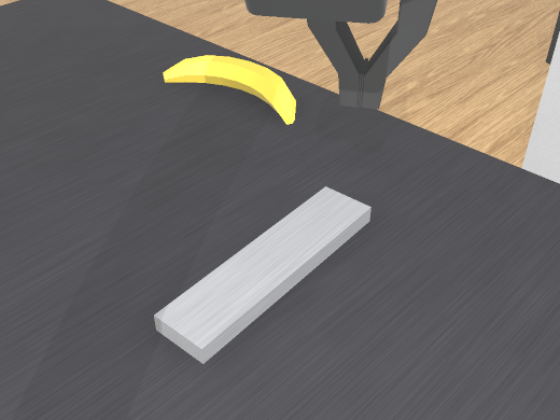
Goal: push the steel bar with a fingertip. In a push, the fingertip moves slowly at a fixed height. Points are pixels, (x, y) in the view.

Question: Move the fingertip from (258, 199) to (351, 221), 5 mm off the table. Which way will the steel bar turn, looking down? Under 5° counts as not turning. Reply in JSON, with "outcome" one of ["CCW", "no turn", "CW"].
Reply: {"outcome": "CW"}
